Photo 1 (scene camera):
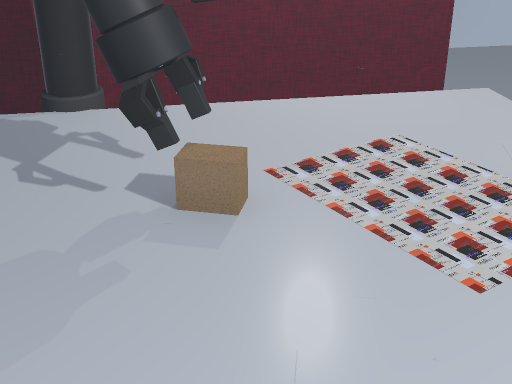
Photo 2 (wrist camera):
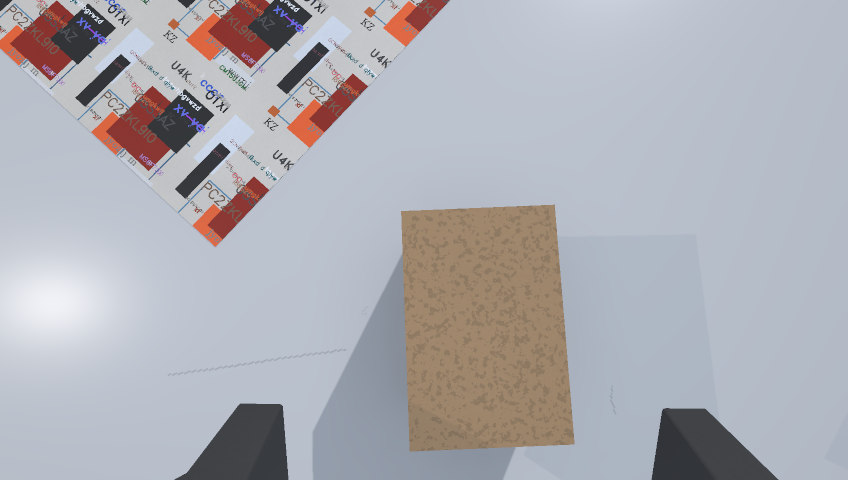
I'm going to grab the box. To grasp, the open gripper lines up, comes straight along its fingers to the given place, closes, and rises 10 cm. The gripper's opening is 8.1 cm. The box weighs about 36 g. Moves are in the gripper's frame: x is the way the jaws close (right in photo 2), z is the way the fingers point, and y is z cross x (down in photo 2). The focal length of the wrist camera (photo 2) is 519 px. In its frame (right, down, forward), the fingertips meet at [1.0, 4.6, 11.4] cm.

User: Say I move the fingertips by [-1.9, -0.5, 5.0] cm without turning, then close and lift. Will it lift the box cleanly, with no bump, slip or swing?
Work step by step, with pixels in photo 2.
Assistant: Open fingertips: [265, 324] and [527, 327]
Their height above the table: 3.1 cm
Way in: a finger hits the box at [572, 418].
Answer: No
